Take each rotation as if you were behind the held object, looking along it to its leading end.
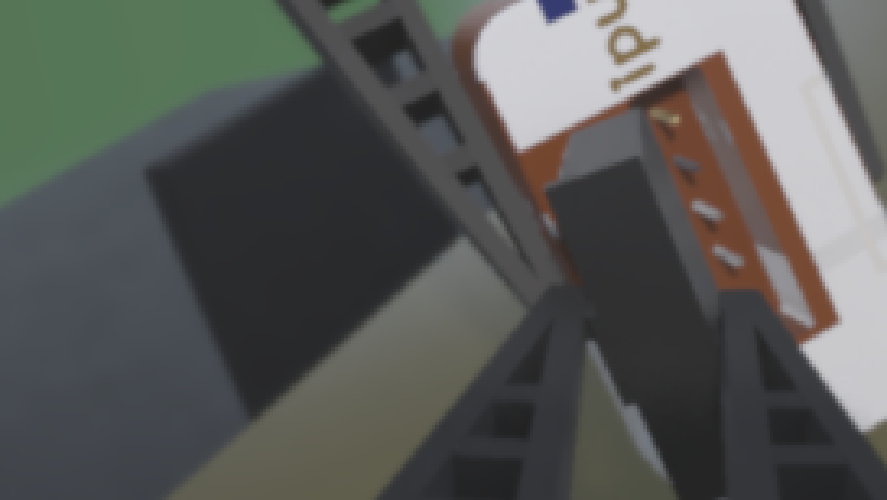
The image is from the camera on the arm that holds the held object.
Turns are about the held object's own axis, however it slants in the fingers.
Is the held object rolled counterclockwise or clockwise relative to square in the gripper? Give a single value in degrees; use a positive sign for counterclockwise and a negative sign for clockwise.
+23
